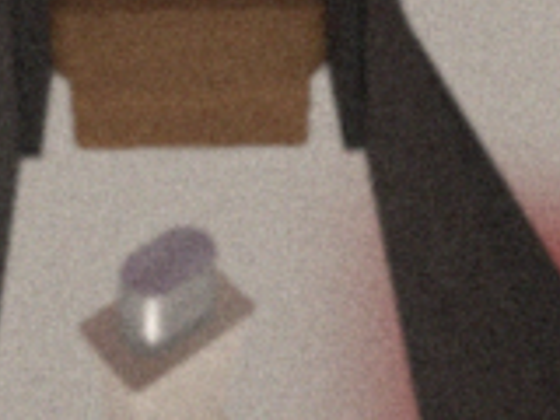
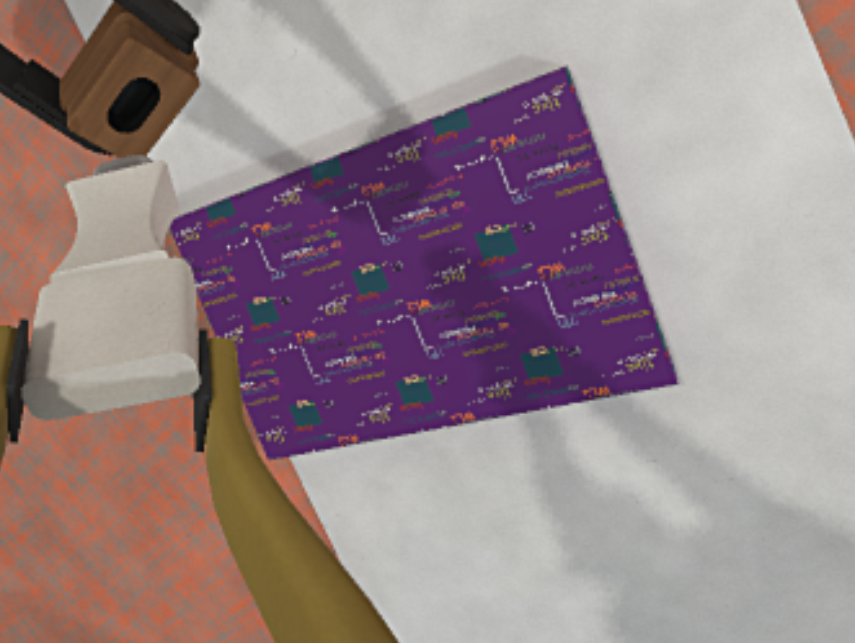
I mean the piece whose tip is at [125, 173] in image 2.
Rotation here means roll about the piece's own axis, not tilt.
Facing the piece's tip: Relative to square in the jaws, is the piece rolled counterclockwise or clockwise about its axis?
clockwise
